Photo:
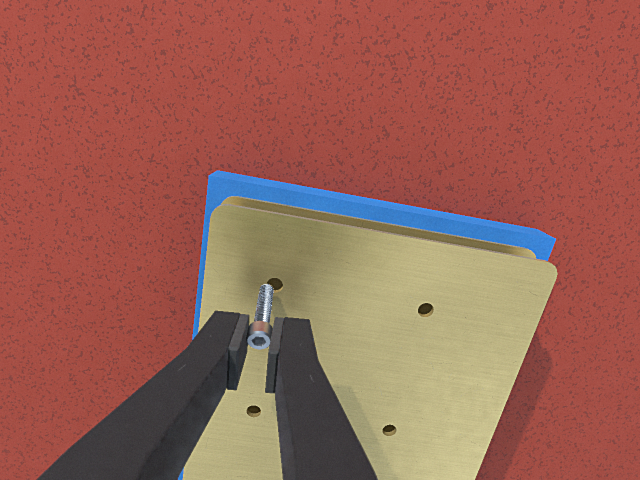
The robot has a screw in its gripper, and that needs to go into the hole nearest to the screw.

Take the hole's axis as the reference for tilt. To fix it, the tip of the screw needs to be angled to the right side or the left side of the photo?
It needs to be angled to the right side.
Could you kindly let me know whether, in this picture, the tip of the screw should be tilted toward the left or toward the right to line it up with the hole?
The tip should be tilted toward the right.
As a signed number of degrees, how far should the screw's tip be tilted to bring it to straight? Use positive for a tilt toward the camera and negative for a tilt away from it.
-14°
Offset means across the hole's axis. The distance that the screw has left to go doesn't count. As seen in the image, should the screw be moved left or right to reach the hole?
Right
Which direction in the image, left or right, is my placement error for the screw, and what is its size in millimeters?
Left, 1.9 mm
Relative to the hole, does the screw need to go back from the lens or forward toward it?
Forward toward the lens, 0.8 mm.
